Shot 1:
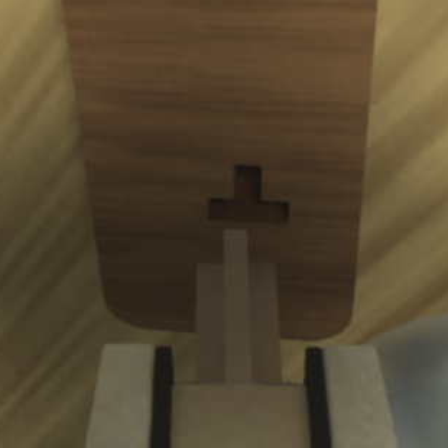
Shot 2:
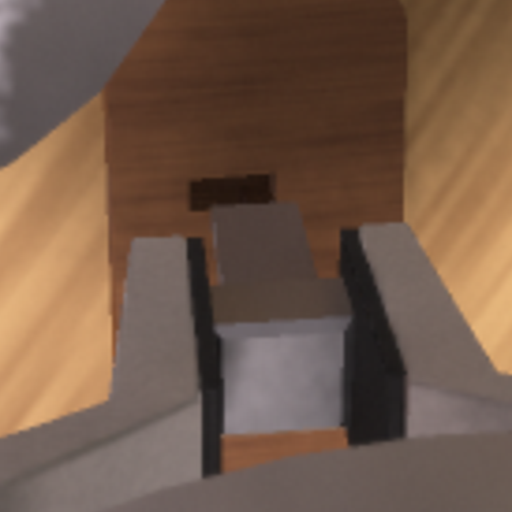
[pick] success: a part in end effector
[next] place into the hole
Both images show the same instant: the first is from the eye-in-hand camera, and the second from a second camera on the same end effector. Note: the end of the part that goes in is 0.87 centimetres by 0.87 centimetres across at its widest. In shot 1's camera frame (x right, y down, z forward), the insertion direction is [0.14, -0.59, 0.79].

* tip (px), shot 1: (235,256)
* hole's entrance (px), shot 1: (247,194)
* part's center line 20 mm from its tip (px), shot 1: (239,421)
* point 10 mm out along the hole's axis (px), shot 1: (242,262)
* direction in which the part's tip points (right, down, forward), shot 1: [0.06, -0.60, 0.80]
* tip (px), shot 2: (254,240)
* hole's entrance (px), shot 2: (233,214)
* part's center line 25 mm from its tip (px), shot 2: (279,365)
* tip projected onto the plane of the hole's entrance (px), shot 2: (241,206)
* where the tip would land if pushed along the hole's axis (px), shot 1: (240,200)
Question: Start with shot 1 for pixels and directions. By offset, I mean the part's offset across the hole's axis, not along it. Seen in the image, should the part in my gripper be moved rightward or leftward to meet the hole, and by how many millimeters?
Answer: Rightward, 0.8 mm
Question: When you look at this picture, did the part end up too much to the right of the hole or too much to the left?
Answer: left
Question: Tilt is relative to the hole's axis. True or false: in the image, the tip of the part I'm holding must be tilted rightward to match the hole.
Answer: True
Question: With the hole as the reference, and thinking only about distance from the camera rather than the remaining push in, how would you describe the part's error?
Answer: Further from the camera than the target
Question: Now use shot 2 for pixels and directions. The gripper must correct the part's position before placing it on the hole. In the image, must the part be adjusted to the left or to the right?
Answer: To the left
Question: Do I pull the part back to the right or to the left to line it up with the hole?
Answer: left
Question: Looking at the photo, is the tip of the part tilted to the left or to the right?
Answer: To the right.
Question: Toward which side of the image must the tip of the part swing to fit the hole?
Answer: Left
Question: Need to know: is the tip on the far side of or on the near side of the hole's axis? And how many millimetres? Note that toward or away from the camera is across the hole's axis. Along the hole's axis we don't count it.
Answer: near side, 0.7 mm
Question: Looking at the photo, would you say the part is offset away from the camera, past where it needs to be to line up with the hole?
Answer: No
